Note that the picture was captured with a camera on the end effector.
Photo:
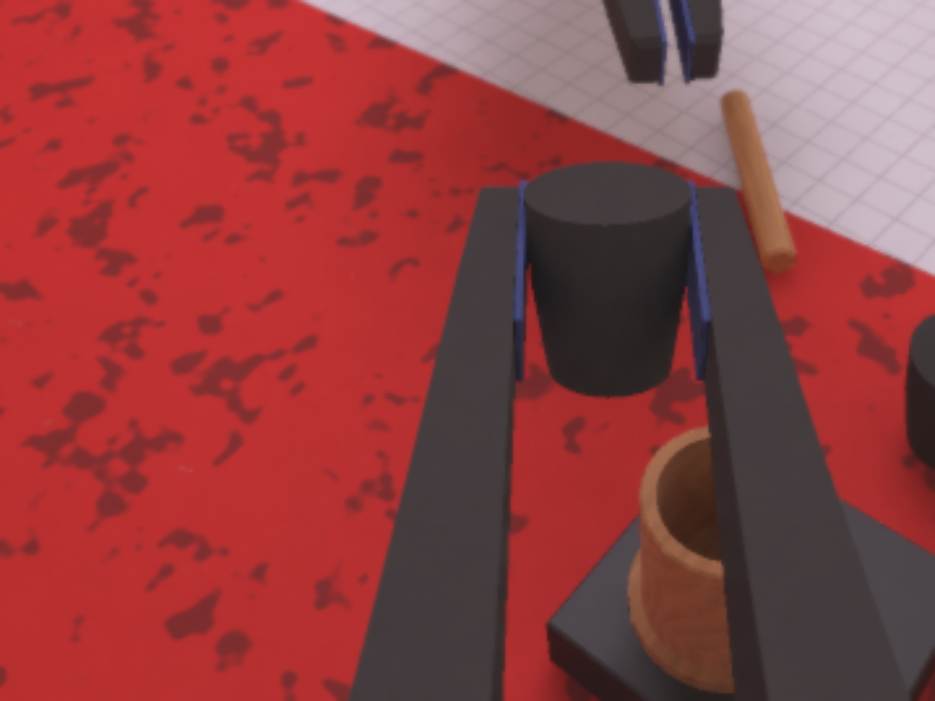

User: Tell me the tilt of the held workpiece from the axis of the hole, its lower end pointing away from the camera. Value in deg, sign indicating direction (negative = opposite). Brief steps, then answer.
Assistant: If it were straight, the held workpiece would be seen about 40° from end-on
It's seen about 60° from end-on
Its rear end leans 60 - 40 = 20° away from the camera, so its lower end points toward the camera
Final answer: -20
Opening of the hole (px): [727, 496]
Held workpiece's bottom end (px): [609, 364]
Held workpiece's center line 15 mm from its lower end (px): [608, 256]
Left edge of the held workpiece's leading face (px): [548, 363]
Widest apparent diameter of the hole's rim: 145 px
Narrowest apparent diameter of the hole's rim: 124 px
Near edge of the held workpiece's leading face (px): [606, 397]
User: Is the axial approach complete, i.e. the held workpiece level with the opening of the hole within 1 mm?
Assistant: No
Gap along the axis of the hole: 28.7 mm
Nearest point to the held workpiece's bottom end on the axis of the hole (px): [735, 363]
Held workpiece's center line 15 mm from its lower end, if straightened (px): [606, 281]
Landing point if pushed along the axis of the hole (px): [614, 497]
